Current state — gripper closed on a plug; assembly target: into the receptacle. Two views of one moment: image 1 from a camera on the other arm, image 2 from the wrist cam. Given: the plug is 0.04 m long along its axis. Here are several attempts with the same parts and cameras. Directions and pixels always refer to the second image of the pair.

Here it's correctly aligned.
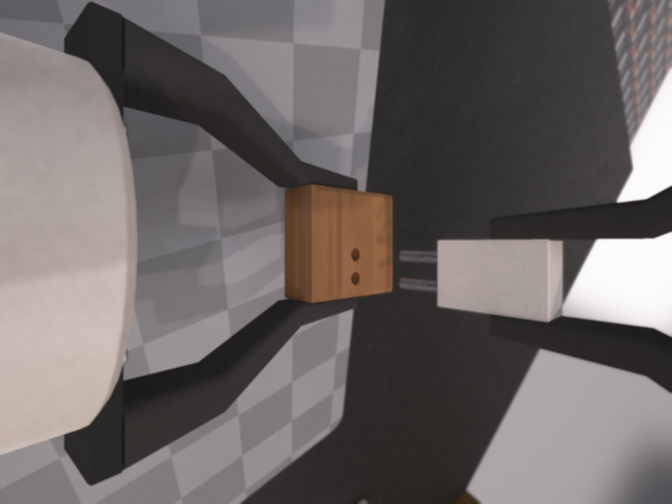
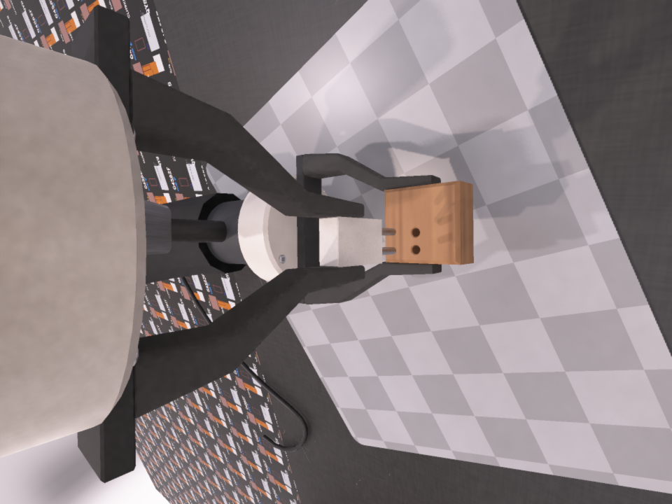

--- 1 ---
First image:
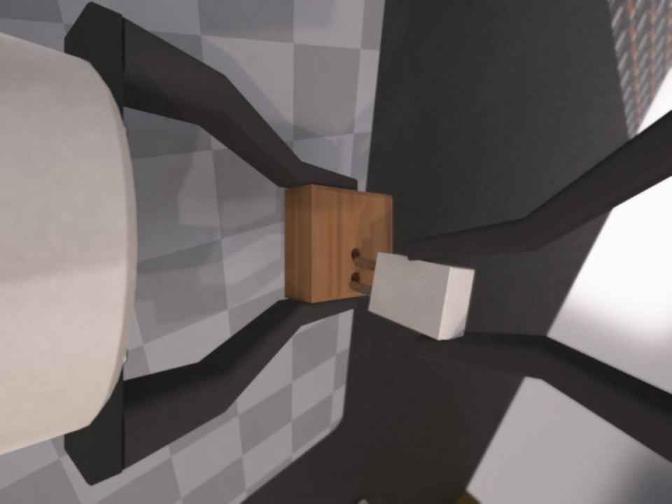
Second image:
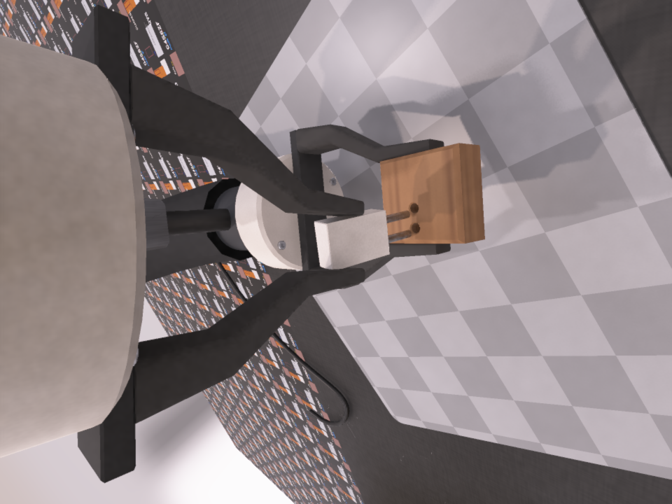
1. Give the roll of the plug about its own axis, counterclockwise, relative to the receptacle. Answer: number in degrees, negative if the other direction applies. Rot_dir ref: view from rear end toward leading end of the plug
-6

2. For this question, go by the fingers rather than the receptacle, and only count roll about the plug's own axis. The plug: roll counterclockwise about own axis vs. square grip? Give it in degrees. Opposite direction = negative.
-8

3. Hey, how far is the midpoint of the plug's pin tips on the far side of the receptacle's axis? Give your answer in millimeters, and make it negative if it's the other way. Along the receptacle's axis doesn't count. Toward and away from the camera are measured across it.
2.2

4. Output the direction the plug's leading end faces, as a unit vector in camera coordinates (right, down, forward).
[0.85, -0.22, 0.48]

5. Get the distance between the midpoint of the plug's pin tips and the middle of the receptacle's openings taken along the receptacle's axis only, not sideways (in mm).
1.5 mm

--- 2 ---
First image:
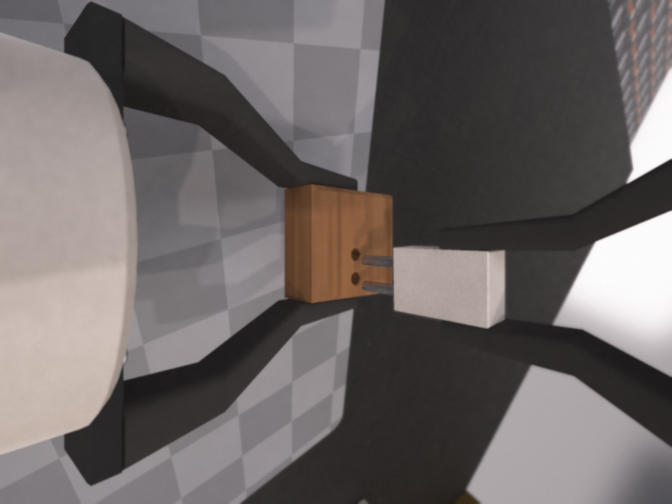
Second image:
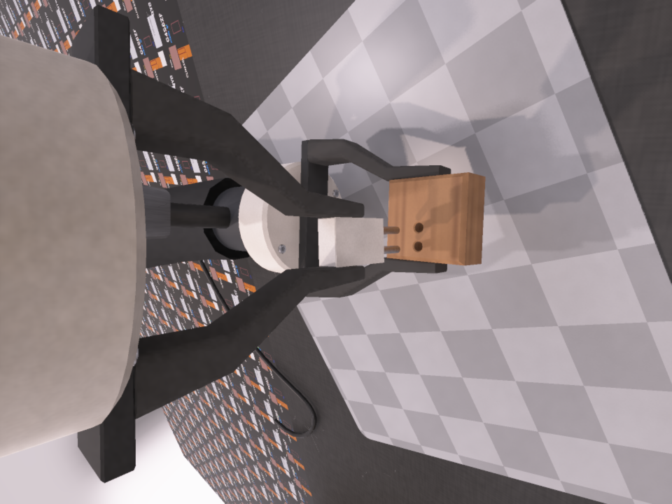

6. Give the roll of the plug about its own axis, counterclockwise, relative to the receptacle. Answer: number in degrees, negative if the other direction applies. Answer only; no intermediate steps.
3

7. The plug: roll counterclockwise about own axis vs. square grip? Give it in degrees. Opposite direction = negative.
0

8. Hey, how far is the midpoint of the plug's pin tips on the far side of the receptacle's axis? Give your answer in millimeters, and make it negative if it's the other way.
4.9

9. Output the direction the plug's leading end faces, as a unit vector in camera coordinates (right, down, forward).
[0.73, -0.03, 0.68]

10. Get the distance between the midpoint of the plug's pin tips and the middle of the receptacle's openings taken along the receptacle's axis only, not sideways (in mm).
8.2 mm

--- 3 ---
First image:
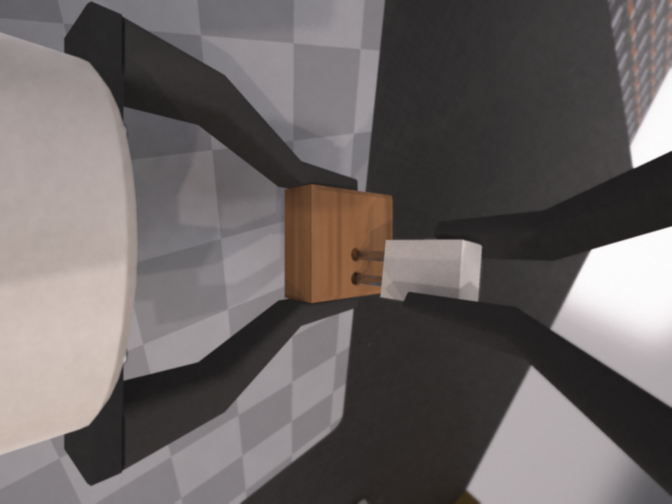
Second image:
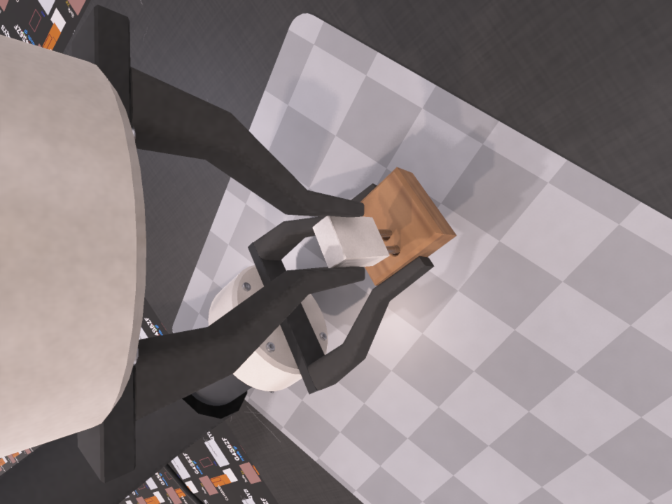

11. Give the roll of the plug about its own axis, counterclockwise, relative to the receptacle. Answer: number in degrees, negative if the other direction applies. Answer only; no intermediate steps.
-8

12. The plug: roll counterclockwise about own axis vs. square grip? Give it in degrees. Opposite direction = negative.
28

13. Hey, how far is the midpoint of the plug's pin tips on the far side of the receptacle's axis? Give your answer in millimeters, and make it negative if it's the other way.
-1.5

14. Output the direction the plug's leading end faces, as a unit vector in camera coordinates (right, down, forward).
[0.68, -0.01, 0.74]

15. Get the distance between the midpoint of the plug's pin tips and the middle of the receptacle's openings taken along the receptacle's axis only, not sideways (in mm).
0.3 mm

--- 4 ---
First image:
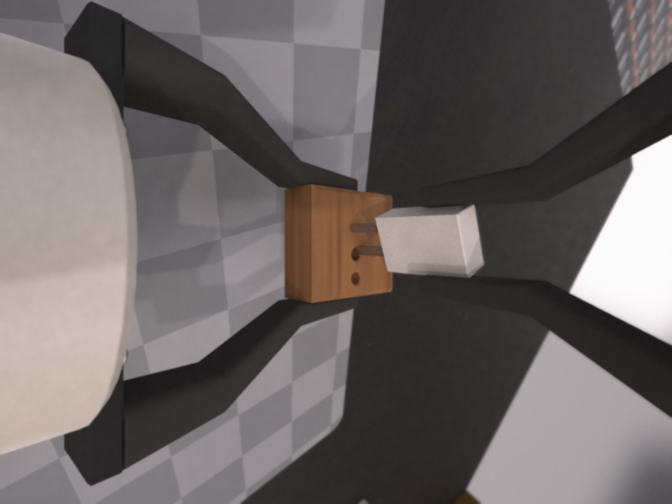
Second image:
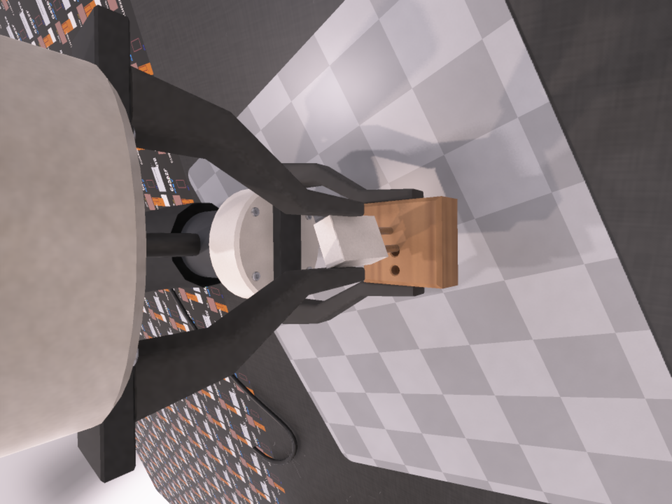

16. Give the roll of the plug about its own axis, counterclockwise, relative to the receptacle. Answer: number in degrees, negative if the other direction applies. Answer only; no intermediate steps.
21

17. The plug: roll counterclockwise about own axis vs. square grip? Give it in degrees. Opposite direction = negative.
21

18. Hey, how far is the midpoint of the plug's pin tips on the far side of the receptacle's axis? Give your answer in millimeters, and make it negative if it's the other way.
0.1

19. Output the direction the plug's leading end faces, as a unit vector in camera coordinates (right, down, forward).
[0.68, -0.03, 0.73]

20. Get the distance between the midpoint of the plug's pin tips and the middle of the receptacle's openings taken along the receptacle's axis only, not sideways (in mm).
0.3 mm

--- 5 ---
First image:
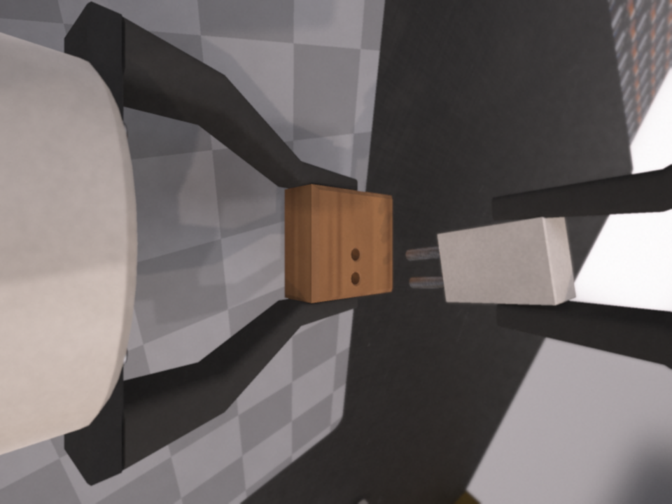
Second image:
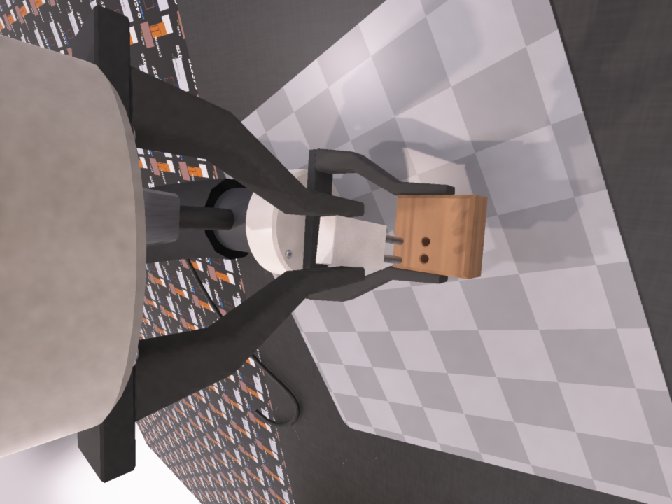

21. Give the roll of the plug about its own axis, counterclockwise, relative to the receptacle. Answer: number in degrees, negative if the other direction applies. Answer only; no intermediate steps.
4

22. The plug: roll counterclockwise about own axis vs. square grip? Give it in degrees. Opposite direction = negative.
-1

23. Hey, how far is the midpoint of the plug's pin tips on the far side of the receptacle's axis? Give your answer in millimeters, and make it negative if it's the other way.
-0.4

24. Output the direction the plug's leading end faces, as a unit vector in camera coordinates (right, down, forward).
[0.76, 0.11, 0.64]

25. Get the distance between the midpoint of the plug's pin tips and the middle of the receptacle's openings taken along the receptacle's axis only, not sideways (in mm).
21.7 mm
